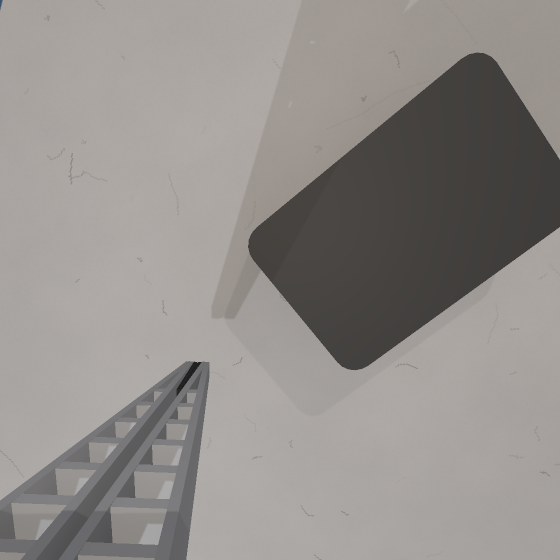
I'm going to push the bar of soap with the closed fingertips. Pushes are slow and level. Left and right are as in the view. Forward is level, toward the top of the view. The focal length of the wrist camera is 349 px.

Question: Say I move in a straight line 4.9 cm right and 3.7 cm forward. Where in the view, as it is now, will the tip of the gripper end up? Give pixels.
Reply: (331, 270)

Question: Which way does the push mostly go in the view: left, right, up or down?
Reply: right

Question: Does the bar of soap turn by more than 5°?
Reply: No.

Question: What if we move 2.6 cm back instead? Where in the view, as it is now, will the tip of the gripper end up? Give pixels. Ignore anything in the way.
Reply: (200, 431)
